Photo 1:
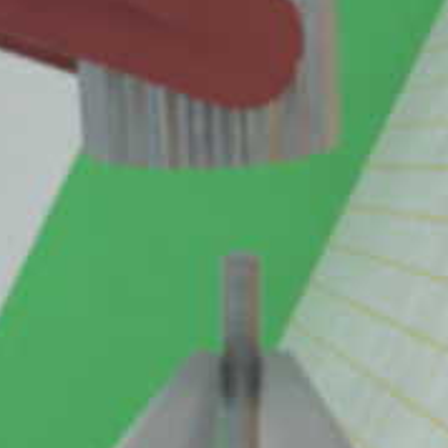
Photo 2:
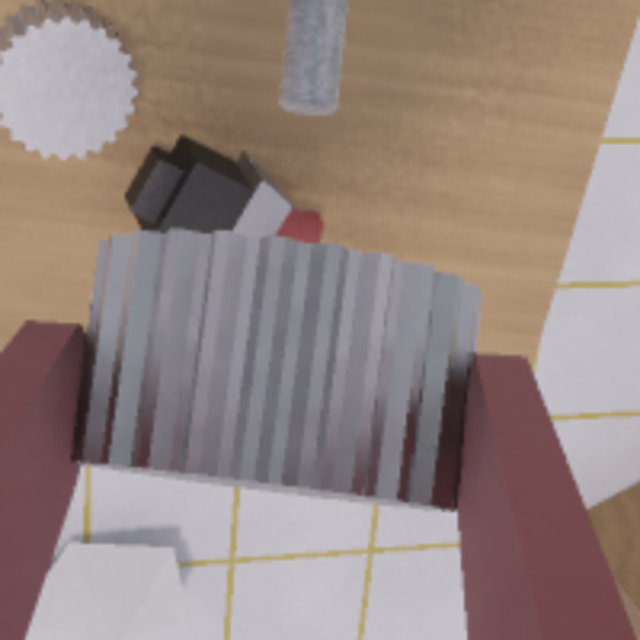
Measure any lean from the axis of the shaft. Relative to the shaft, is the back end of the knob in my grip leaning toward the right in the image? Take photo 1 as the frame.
No

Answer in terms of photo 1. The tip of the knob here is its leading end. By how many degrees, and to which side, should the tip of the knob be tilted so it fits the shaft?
2.0° to the left

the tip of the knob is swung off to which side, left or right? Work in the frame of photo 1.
right

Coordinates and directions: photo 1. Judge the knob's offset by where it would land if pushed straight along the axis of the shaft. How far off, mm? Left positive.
4 mm

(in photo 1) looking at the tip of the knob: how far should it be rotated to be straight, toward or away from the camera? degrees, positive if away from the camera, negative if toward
-2.8°

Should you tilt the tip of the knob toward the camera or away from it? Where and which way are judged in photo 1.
toward

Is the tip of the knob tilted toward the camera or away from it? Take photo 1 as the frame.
away

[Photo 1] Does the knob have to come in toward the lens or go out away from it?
out

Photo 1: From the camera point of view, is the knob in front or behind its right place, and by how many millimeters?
In front, 2 mm
